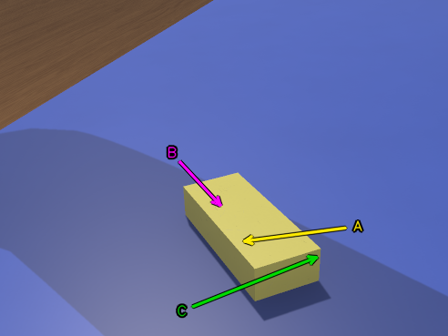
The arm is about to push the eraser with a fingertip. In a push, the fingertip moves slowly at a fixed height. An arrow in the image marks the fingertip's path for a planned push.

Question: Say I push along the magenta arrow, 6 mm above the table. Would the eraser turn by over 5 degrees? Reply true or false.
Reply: false
